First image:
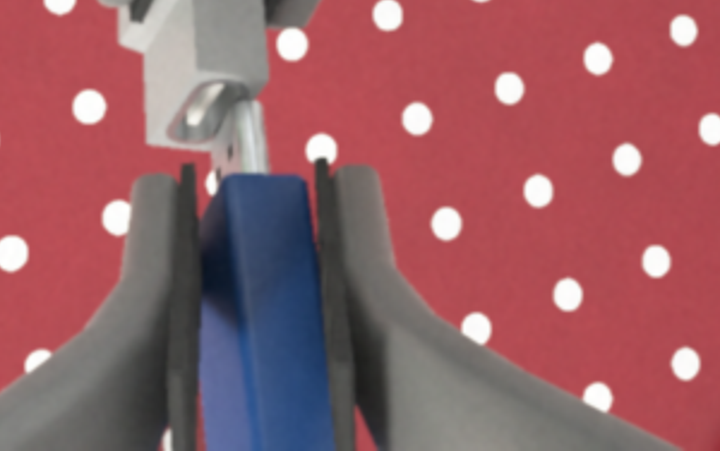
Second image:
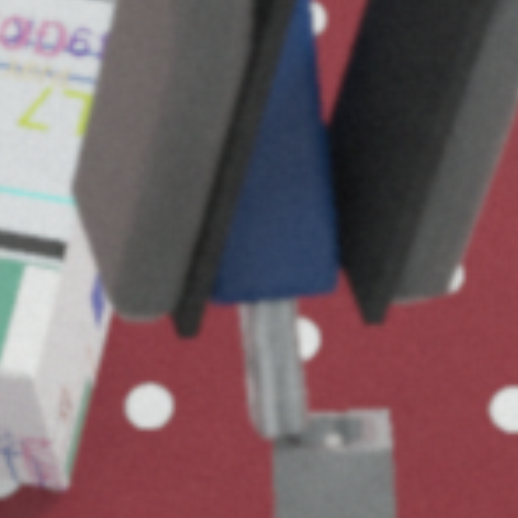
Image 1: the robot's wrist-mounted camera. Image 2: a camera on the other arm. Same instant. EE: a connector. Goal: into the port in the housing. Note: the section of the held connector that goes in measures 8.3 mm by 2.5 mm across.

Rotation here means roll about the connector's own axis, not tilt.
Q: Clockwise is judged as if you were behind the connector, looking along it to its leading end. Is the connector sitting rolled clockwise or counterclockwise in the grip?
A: Clockwise
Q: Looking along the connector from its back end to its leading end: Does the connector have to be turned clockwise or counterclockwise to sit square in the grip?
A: Counterclockwise
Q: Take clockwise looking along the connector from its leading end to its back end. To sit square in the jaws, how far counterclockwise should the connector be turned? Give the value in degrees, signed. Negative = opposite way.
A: -16.7
